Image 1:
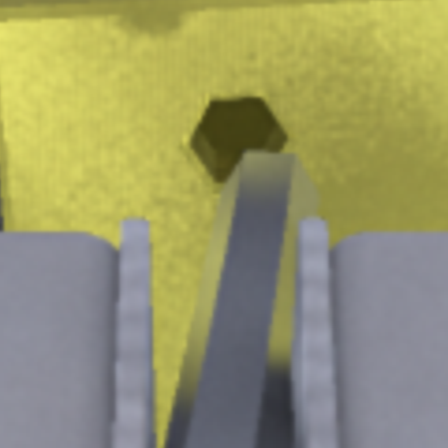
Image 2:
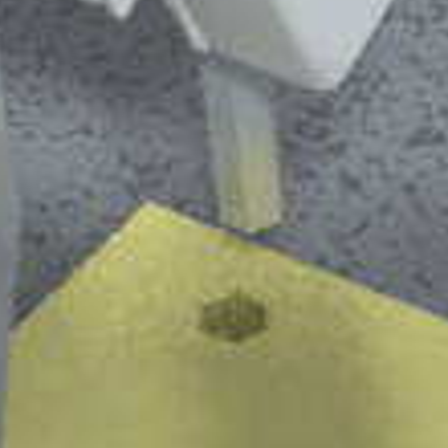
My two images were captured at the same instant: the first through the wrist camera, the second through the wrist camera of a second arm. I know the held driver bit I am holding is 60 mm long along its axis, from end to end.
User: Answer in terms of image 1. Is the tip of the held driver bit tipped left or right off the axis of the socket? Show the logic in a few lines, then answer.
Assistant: Tip at [270, 190]
30 mm back along its center line: [241, 367]
If it were straight, that would be at [287, 363]
The difference has a component of 46.1 px left
At about 16.96 px/mm, that's 46.1 / 16.96 = 2.7 mm
Its tail end leans asin(2.7 / 30) = 5° that way, so its tip points right
Answer: right

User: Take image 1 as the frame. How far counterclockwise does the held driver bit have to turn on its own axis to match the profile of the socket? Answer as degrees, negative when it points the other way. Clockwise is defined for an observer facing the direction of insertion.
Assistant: 3

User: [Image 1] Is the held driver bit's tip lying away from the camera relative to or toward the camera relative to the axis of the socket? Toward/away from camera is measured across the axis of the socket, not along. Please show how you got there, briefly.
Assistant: Image 1: tip at [270, 190], socket at [238, 143]
Image 2: tip at [252, 214], socket at [233, 313]
Let g be the gap along the axis, d the offset away from image 1's camera, and s the offset to the right in image 1
s ≈ 2.1 mm
In image 1 it looks 3.5 mm out along the axis: 0.32 g + 0.95 d - 0.02 s = 3.5
In image 2 it looks 9.9 mm out along the axis: 0.74 g - 0.57 d - 0.36 s = 9.9
Solving: g = 13.7 mm, d = -0.9 mm
Answer: toward
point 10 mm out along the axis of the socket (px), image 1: [241, 186]
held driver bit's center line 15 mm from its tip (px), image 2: [238, 92]
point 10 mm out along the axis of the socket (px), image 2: [231, 241]
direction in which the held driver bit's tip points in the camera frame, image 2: [0.10, 0.82, 0.56]
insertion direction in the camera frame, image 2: [0.02, 0.80, 0.60]
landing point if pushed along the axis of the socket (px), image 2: [254, 315]
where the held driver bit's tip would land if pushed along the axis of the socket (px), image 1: [264, 130]
